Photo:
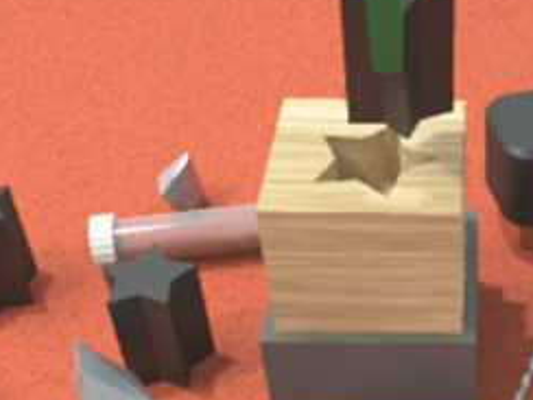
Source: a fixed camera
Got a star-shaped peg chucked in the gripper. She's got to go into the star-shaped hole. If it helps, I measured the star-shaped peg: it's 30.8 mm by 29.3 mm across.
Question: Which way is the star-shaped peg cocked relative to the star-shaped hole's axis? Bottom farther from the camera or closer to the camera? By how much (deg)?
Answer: farther, 1°
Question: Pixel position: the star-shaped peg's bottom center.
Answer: [398, 108]
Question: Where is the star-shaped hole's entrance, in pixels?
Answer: [372, 158]
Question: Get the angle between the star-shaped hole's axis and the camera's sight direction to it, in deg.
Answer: 53°
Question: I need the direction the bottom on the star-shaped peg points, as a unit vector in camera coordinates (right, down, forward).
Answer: [-0.04, 0.74, 0.67]
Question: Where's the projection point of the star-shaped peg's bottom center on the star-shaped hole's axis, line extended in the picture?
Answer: [368, 108]
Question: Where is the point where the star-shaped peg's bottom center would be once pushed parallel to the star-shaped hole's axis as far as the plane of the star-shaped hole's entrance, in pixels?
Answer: [401, 159]
